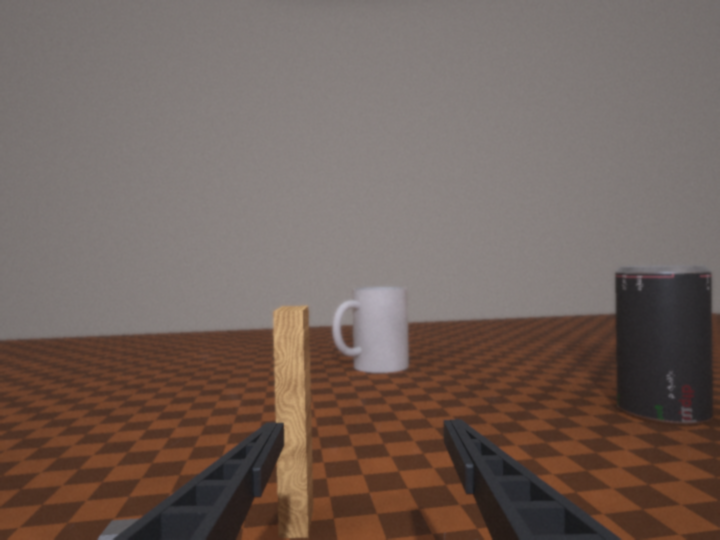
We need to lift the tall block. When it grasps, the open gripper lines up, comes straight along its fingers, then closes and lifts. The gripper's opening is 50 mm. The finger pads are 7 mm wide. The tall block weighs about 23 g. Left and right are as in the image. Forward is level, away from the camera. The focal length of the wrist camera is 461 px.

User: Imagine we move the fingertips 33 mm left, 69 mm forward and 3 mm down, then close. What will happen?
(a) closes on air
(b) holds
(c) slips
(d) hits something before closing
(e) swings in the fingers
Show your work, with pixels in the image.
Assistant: Open fingertips: (237, 386) and (345, 384)
Their height above the table: 74 mm
Way in: clear.
Between the pads: nothing. They close 4 mm short of it.
Answer: a

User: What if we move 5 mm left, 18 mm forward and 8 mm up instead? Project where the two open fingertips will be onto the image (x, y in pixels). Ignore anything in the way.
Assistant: (278, 393) and (419, 390)

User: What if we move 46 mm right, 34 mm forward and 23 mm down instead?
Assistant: (417, 457) and (546, 455)

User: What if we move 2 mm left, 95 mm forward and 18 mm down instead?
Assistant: (311, 400) and (406, 398)

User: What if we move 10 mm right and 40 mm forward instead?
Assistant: (326, 396) and (451, 394)

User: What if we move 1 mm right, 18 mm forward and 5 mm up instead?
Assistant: (295, 400) and (437, 398)

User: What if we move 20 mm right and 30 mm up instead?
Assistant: (346, 336) and (505, 333)

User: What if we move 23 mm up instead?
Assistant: (282, 359) and (441, 356)

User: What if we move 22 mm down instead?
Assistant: (286, 501) and (444, 499)
